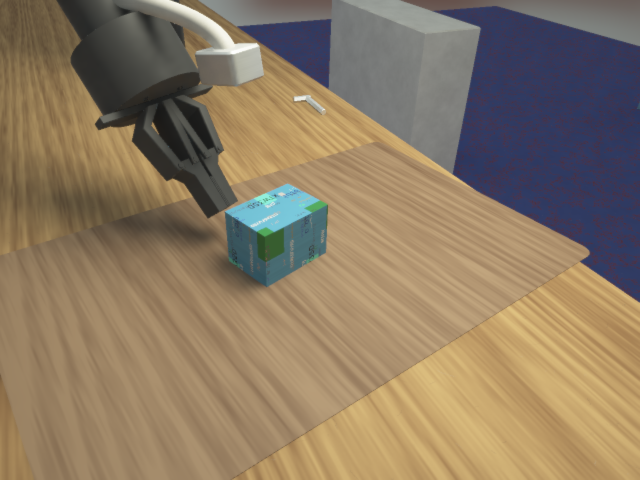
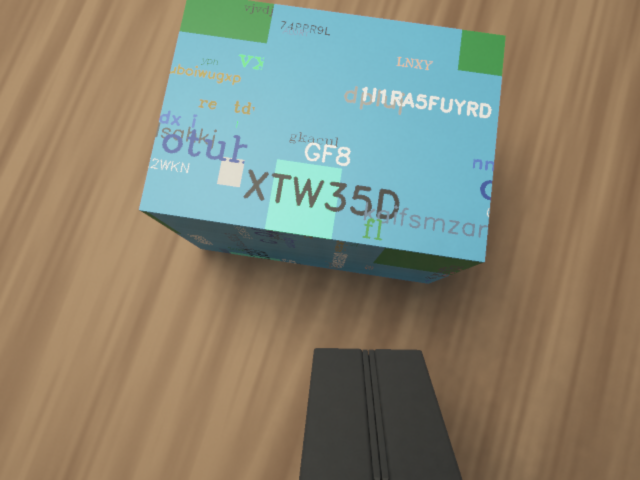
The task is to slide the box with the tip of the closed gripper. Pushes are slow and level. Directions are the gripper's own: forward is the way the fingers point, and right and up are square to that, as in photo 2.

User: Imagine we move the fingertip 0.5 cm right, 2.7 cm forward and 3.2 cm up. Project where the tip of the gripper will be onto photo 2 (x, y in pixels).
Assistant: (386, 197)

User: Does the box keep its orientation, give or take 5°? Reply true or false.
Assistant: false
